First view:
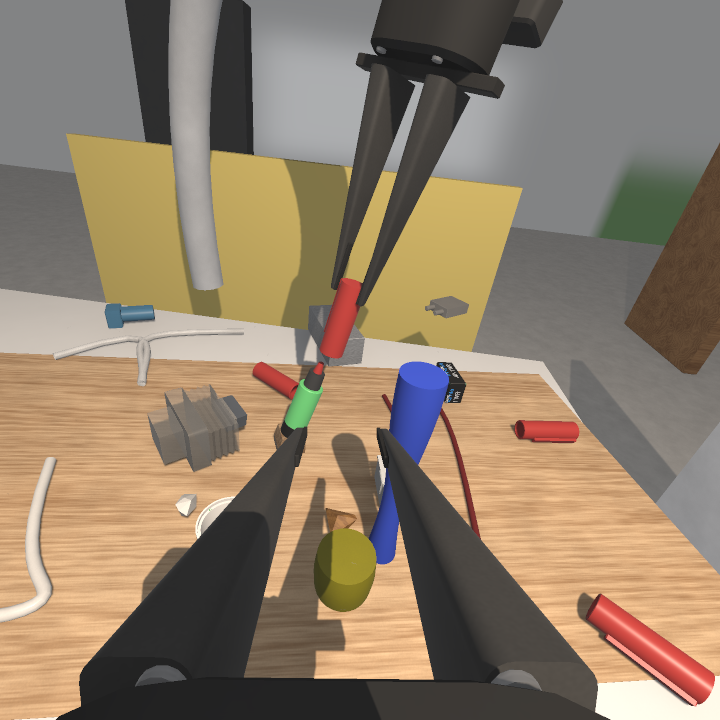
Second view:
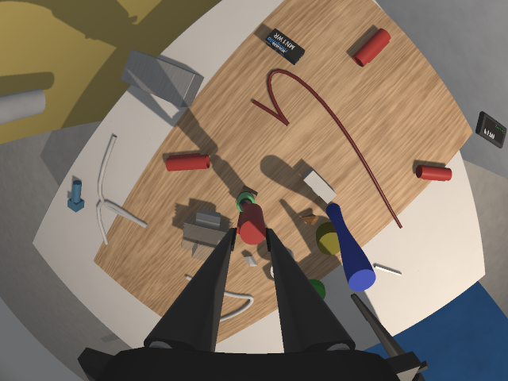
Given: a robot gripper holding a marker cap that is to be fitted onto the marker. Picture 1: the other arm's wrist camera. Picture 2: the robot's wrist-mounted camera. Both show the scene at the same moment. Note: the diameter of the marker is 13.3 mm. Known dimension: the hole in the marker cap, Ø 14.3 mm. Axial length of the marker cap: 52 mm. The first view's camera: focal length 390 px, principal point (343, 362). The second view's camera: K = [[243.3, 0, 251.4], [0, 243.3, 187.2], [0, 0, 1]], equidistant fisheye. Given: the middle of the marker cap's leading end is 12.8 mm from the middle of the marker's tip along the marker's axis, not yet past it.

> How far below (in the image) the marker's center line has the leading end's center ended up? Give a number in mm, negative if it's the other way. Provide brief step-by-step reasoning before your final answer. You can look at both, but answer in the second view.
Leading end at (252, 212), marker at (246, 207)
Gap along the axis ≈ 12.8 mm
Pushed straight on, it lands at (252, 210)
Its miss has a component of 2.6 px down in the image
Scale that way ≈ 1.1 px/mm
Offset = 2.6 / 1.1 = 2.4 mm
So: +2.4
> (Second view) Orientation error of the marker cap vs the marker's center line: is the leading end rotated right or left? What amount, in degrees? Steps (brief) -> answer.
Leading end at (252, 212)
50 mm back along its center line: (252, 232)
If it were straight, that would be at (255, 226)
The difference has a component of 2.2 px left
At about 1.55 px/mm, that's 2.2 / 1.55 = 1.4 mm
Its tail end leans asin(1.4 / 50) = 2° that way, so its leading end points right
So: 2 degrees right
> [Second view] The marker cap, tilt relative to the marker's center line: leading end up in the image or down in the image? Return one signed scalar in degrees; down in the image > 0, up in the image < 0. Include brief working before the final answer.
Leading end at (252, 212)
50 mm back along its center line: (252, 232)
If it were straight, that would be at (255, 226)
The difference has a component of 5.8 px down in the image
At about 1.5 px/mm, that's 5.8 / 1.5 = 3.9 mm
Its tail end leans asin(3.9 / 50) = 4° that way, so its leading end points up in the image
So: -4
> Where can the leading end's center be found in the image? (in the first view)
(330, 352)
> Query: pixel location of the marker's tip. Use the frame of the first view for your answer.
(321, 362)
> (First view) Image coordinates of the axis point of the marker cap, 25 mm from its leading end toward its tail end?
(341, 320)
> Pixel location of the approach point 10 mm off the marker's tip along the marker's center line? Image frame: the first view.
(326, 351)
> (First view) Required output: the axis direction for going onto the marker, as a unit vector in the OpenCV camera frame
[-0.38, 0.83, 0.41]
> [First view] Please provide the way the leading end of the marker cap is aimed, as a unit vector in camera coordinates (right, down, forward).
[-0.31, 0.84, 0.45]
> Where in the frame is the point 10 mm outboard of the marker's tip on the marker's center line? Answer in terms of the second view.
(246, 209)
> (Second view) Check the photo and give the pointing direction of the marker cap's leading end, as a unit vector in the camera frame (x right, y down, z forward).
[0.00, -0.15, 0.99]
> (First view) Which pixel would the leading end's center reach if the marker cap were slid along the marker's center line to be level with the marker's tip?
(324, 367)
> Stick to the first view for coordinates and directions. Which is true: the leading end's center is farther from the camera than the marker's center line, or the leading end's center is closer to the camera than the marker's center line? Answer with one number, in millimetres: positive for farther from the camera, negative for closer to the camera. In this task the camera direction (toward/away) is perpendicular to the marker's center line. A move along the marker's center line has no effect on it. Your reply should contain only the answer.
-5.0
